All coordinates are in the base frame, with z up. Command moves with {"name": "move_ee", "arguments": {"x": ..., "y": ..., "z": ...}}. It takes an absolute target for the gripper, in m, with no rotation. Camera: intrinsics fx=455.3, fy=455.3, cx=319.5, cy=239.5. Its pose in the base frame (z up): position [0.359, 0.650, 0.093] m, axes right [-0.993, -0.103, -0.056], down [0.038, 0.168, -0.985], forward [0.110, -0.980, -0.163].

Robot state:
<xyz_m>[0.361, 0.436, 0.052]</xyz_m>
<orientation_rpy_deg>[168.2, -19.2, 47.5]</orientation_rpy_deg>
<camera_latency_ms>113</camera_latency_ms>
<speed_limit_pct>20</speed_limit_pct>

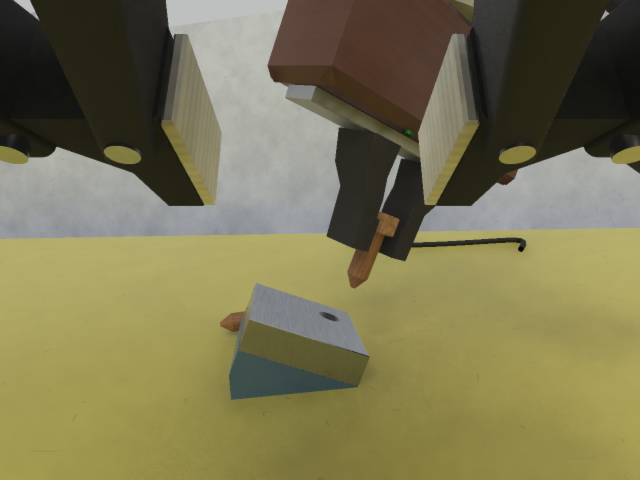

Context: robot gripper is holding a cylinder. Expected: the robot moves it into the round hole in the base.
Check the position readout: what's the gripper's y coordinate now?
0.436 m
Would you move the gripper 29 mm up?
{"name": "move_ee", "arguments": {"x": 0.361, "y": 0.436, "z": 0.081}}
